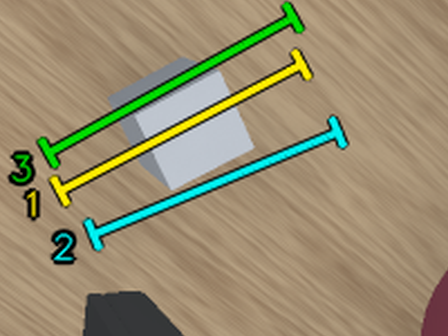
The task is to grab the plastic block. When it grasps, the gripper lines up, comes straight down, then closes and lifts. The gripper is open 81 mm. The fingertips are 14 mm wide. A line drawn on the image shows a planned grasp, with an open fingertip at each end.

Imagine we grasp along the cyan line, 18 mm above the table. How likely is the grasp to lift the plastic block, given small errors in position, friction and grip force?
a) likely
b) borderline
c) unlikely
c
